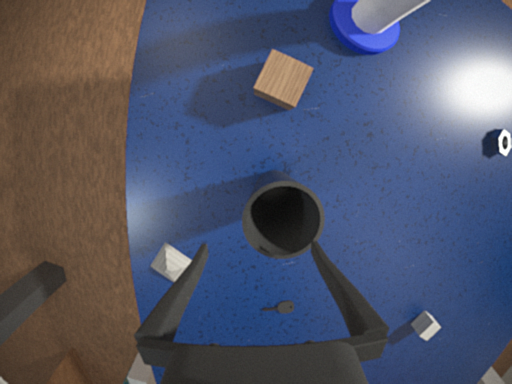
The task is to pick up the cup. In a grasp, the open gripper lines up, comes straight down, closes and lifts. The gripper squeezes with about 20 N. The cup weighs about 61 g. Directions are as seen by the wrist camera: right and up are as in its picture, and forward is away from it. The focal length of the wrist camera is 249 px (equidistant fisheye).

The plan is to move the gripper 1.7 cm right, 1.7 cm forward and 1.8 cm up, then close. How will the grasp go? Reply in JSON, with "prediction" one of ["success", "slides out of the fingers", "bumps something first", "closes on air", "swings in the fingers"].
{"prediction": "success"}

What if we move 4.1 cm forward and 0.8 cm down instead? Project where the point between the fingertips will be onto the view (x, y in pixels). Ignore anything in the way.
(258, 248)

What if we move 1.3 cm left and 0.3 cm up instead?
(240, 245)

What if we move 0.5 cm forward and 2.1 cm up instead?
(259, 220)

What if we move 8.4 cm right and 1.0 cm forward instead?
(362, 243)

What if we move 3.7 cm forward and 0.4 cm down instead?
(258, 244)

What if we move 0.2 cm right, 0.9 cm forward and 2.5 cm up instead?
(262, 213)

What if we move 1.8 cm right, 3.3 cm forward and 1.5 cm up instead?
(279, 222)

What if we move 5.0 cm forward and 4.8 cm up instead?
(258, 184)
